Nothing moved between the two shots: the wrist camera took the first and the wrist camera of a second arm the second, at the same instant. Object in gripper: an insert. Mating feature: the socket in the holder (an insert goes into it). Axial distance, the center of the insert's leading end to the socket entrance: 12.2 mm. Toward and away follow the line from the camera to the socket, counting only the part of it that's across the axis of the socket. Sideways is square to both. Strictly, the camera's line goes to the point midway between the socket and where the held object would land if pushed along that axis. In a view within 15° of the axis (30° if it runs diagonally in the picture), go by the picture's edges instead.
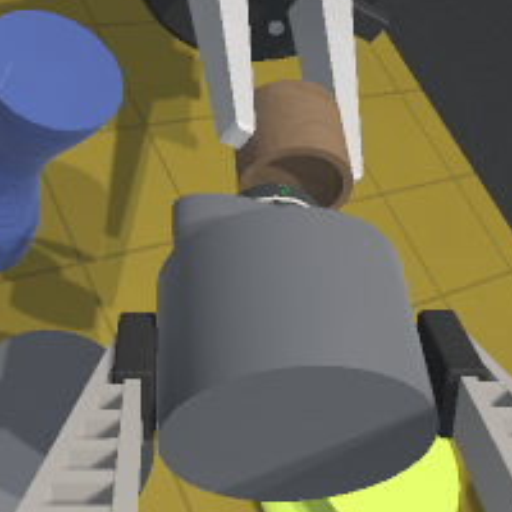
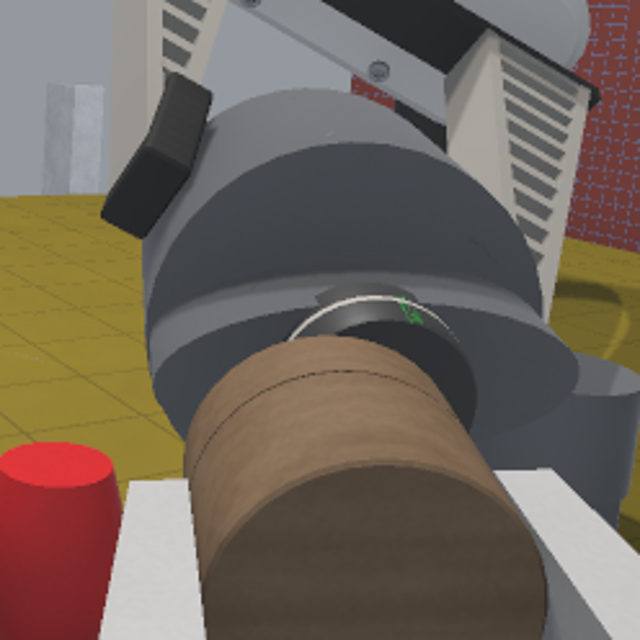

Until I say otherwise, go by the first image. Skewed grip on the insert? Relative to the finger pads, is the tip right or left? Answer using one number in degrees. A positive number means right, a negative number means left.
-1
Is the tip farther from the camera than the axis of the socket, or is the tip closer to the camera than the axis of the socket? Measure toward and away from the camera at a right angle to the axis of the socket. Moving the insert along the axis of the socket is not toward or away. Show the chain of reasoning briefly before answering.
The first image: tip at (269, 216), socket at (295, 188)
The second image: tip at (379, 408), socket at (320, 463)
Let g be the gap along the axis, d the offset away from the first image's camera, and s the offset to the right in the first image
s ≈ -6.8 mm
In the first image it looks 5.4 mm out along the axis: 0.74 g + 0.67 d + 0.01 s = 5.4
In the second image it looks 3.6 mm out along the axis: 0.52 g - 0.45 d + 0.73 s = 3.6
Solving: g = 12.0 mm, d = -5.1 mm
Final answer: Closer
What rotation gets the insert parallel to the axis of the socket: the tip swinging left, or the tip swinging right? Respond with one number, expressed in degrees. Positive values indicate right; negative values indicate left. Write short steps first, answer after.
Tip at (269, 216)
50 mm back along its center line: (293, 415)
If it were straight, that would be at (290, 417)
The difference has a component of 3.2 px right
At about 5.38 px/mm, that's 3.2 / 5.38 = 0.6 mm
Its rear end leans asin(0.6 / 50) = 1° that way, so its tip points left
Final answer: 1
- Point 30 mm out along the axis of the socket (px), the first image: (309, 290)
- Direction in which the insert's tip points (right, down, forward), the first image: [-0.02, -0.74, 0.68]
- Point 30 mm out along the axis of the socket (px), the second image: (280, 343)
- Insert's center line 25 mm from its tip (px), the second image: (337, 320)
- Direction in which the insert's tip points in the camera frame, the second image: [0.01, 0.30, -0.95]
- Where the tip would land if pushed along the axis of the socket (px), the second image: (407, 464)
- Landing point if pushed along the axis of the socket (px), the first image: (264, 177)
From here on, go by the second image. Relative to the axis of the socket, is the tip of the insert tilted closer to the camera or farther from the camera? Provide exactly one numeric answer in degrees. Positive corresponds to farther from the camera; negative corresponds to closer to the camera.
1
